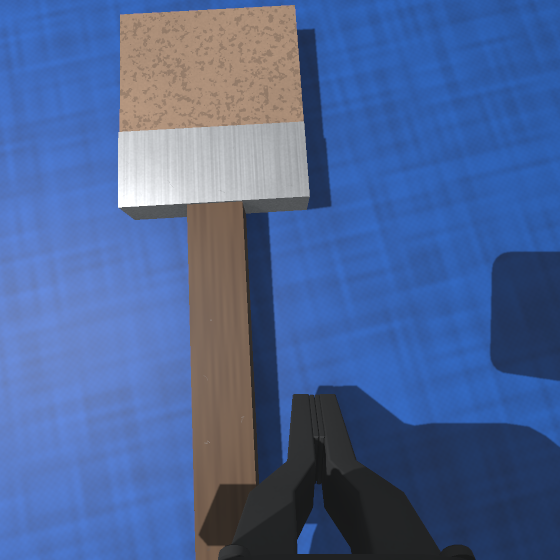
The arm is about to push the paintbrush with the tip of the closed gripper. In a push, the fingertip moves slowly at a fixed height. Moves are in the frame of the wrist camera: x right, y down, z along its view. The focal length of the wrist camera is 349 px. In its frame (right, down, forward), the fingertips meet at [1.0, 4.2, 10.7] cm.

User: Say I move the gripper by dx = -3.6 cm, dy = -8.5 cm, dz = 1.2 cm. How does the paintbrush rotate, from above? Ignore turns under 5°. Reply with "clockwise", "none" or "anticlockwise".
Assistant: none

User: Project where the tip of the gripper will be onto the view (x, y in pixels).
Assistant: [203, 154]

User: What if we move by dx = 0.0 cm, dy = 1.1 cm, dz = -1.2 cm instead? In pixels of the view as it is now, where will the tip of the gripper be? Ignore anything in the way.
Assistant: [317, 476]
